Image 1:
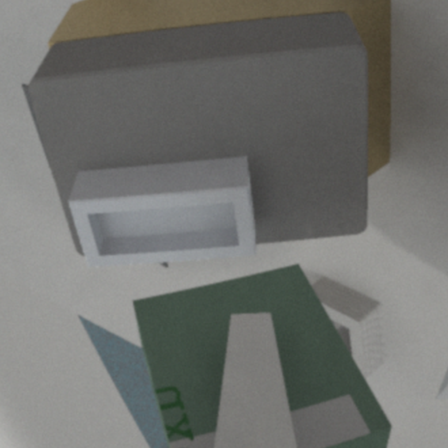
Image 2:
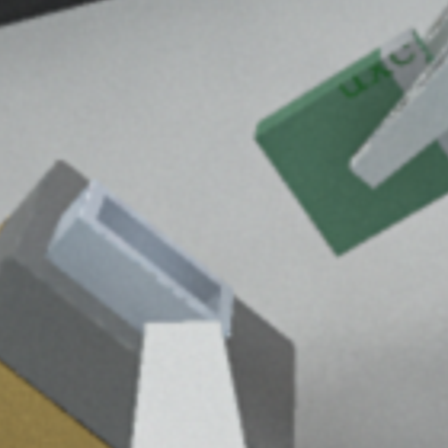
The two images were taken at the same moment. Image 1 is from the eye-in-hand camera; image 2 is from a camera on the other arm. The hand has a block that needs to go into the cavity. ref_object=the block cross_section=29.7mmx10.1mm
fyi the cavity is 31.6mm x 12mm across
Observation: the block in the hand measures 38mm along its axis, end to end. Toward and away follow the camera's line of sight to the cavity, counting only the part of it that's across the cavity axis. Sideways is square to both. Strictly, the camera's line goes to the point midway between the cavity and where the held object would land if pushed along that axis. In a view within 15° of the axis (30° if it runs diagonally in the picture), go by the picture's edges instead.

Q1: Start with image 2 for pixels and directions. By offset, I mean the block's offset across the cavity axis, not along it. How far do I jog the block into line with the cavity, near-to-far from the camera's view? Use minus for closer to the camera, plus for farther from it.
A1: -8 mm
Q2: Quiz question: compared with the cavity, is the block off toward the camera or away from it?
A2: Away from it
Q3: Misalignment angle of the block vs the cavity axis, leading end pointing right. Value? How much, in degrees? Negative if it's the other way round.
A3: -15
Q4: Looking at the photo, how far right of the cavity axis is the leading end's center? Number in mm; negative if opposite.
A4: 11
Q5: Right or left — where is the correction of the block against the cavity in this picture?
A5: Left
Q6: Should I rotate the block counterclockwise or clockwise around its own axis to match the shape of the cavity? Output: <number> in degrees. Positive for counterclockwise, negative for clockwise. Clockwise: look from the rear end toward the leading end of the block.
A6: 4
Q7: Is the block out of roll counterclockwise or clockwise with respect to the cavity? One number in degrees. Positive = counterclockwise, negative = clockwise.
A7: -4
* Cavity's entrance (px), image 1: (163, 230)
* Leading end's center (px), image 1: (218, 302)
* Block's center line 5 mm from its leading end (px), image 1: (226, 321)
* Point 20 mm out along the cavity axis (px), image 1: (155, 295)
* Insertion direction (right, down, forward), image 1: [0.01, -0.51, 0.86]
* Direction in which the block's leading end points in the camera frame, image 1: [-0.27, -0.46, 0.84]
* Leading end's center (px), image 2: (296, 189)
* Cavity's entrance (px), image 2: (160, 253)
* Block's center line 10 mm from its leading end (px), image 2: (337, 164)
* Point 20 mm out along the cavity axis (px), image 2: (221, 186)
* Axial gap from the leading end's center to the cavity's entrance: 28 mm
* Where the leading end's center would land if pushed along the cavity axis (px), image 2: (210, 281)
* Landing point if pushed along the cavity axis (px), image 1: (220, 208)
